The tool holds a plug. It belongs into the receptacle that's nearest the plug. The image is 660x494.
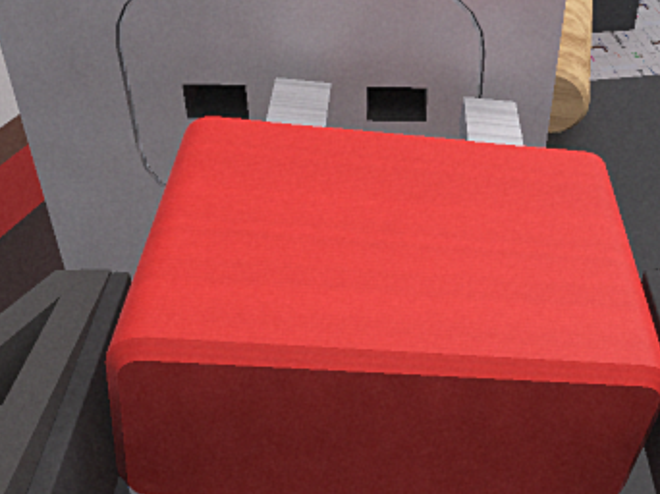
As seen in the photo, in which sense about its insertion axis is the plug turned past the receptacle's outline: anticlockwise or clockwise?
clockwise

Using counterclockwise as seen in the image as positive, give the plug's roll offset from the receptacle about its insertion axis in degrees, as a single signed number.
-6

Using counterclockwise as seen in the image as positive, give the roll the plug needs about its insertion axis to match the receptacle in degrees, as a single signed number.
6

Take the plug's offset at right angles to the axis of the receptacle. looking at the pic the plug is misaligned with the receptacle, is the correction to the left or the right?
to the left

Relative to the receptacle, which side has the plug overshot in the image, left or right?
Right

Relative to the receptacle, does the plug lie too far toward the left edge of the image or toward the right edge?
It lies too far toward the right edge.

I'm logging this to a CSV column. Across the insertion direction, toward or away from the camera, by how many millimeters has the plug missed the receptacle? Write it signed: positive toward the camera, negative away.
3.8

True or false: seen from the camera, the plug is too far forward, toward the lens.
True

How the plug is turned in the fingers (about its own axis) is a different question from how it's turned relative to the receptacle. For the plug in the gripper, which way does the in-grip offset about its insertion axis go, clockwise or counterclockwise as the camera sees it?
clockwise

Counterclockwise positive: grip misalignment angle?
-6°
